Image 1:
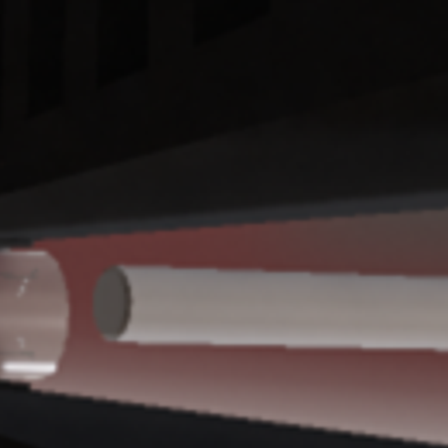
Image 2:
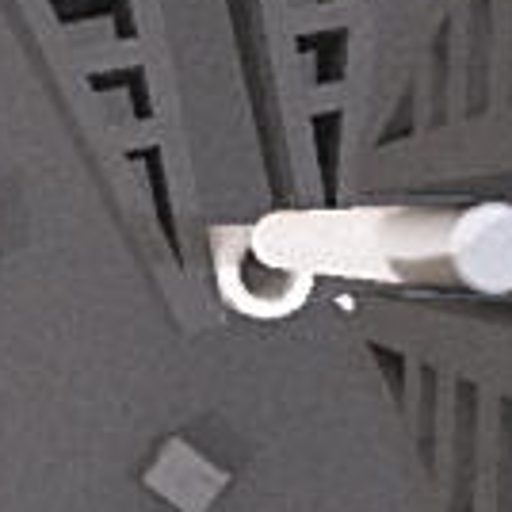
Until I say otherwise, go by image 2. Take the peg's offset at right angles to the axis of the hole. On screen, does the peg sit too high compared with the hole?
Yes
